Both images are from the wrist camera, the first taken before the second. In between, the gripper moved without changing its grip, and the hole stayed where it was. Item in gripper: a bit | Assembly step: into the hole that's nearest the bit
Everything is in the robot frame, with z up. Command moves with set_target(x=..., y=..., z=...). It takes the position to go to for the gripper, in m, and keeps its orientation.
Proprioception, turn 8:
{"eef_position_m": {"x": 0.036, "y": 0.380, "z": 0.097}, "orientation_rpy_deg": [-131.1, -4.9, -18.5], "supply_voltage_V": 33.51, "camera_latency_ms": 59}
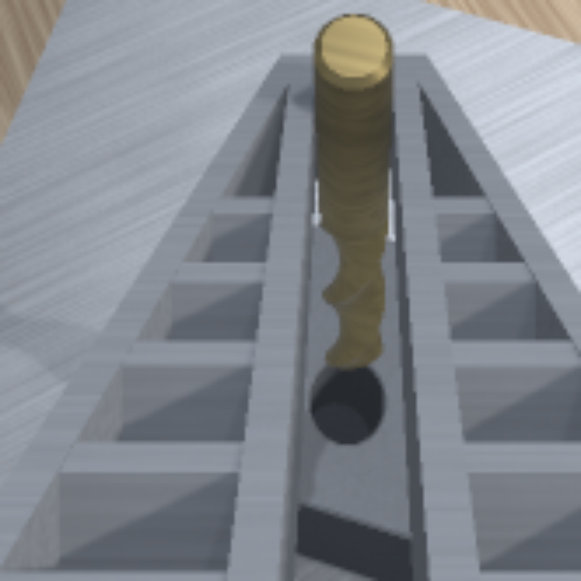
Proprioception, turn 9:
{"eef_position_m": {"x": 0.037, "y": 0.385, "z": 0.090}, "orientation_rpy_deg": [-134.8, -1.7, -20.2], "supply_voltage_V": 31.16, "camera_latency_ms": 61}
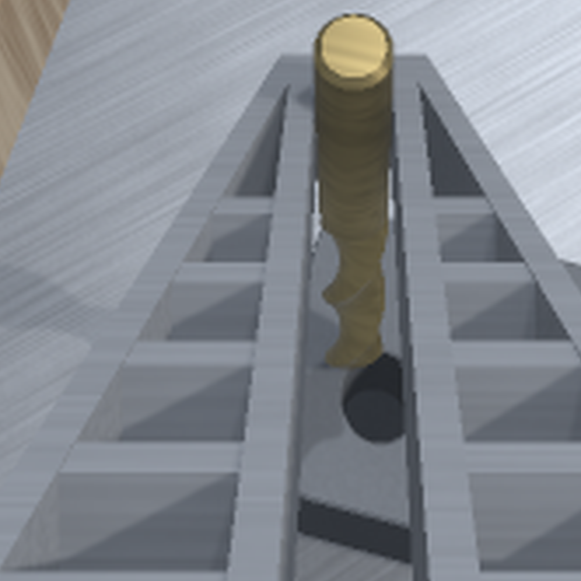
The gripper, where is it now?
{"x": 0.037, "y": 0.385, "z": 0.090}
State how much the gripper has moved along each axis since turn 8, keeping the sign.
{"x": 0.001, "y": 0.005, "z": -0.007}
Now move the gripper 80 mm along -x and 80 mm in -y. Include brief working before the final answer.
Now at {"x": 0.037, "y": 0.385, "z": 0.090}
Move by {"x": -0.080, "y": -0.080, "z": 0.000}
x: 0.037 - 0.080 = -0.043
y: 0.385 - 0.080 = 0.305
z: 0.090 + 0.000 = 0.090
So: set_target(x=-0.043, y=0.305, z=0.090)
